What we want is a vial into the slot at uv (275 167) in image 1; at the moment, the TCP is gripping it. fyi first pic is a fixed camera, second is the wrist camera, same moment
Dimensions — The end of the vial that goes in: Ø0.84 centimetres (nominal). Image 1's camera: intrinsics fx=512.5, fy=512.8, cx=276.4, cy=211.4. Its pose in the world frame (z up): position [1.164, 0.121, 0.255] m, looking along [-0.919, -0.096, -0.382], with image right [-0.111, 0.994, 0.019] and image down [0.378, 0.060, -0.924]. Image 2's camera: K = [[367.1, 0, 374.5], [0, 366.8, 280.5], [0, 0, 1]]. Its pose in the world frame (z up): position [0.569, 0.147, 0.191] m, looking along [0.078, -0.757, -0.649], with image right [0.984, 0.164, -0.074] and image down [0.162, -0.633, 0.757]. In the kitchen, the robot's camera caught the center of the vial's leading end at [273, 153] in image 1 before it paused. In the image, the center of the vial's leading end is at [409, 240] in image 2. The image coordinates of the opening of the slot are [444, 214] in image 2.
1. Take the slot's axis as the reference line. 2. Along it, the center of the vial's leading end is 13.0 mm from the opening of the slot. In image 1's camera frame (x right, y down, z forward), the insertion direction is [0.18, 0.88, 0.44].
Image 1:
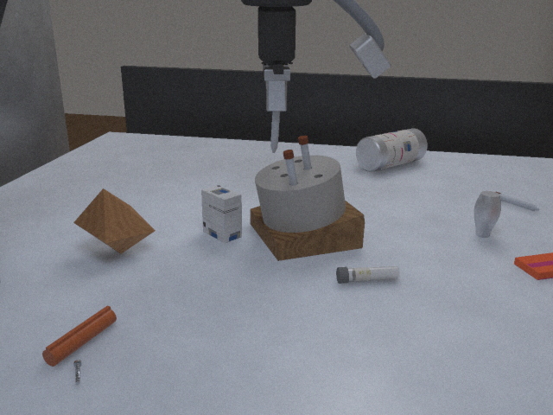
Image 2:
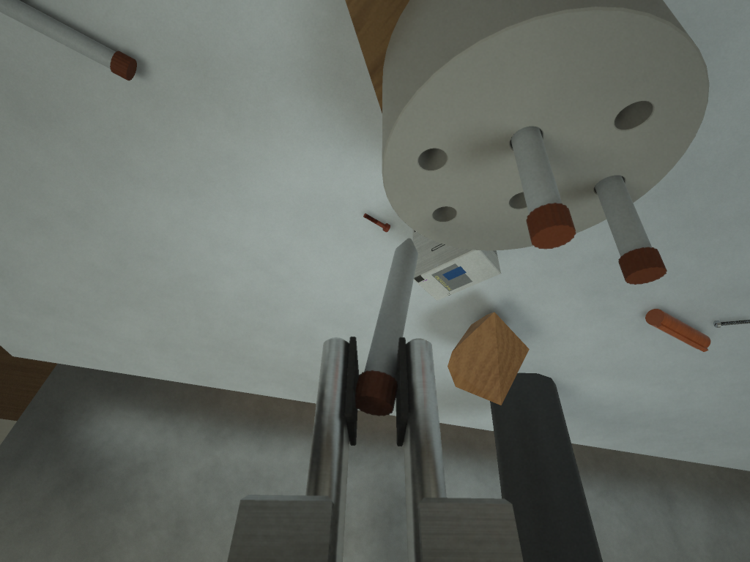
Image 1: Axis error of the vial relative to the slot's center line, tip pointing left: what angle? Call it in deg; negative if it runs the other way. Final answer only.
+14.3
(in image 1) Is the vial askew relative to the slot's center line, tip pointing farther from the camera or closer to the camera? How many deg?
Closer, 11.0°
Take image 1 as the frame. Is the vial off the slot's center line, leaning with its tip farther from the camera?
No
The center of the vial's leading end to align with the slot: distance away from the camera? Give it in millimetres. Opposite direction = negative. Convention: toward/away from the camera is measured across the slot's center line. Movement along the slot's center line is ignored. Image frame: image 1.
-14.2
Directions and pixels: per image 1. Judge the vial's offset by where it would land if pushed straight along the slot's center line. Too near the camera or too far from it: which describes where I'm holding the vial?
Too far from it.
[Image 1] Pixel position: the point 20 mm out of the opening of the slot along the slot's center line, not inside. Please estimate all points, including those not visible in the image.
[272, 151]
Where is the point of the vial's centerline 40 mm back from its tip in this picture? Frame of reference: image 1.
[275, 118]
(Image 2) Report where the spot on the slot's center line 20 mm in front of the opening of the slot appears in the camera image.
[448, 258]
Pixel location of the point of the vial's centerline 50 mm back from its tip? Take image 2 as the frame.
[384, 354]
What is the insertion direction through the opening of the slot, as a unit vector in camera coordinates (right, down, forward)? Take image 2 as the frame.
[0.01, -0.87, 0.49]
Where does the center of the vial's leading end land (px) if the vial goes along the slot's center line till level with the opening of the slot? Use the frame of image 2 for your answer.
[408, 213]
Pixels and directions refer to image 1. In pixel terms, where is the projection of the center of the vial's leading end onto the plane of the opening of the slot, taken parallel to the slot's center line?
[275, 163]
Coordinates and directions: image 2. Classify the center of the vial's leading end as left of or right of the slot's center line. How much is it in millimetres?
Left, 13.9 mm
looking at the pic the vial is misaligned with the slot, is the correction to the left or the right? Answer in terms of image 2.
to the right
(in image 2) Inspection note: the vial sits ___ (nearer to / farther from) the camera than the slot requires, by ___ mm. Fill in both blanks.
Nearer to, 3.2 mm
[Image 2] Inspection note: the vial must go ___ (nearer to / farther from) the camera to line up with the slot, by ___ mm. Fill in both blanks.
Farther from, 3.2 mm
